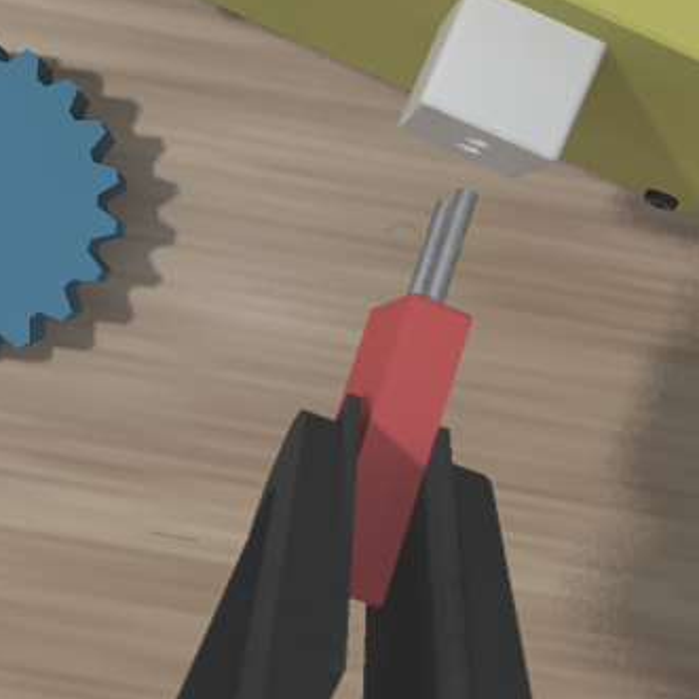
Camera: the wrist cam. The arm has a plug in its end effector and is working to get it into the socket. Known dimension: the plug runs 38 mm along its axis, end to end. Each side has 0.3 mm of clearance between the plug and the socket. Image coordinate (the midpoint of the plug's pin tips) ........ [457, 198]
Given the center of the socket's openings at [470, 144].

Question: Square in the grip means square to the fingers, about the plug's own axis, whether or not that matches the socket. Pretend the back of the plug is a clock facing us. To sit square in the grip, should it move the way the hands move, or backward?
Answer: It should move backward, 7°.
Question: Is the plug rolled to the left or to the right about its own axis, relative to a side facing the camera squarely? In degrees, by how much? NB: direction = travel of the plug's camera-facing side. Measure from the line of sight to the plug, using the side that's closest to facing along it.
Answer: Right, 18°
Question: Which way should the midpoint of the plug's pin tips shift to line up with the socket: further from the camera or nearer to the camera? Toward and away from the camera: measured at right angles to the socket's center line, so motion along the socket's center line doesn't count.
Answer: Further
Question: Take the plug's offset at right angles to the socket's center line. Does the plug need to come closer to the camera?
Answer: No.
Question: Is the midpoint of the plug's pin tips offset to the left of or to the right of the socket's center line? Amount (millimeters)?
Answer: Right, 0.9 mm
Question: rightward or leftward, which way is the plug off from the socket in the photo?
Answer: rightward
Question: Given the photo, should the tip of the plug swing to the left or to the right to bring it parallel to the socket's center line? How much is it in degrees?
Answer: Right, 5°
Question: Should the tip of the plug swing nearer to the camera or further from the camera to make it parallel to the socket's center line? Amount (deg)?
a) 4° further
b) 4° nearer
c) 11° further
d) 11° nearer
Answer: d
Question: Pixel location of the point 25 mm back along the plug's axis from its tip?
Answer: [375, 450]
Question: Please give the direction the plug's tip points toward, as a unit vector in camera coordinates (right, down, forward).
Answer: [0.32, -0.92, 0.23]
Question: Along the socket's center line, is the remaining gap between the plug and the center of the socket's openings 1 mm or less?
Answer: No
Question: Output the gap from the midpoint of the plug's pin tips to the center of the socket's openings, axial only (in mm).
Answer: 7.3 mm
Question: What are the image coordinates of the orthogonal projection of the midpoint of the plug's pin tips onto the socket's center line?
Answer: [442, 208]
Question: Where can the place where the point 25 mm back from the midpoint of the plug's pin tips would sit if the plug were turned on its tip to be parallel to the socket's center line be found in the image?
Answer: [351, 441]
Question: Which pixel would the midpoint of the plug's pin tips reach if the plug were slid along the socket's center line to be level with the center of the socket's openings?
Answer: [487, 127]
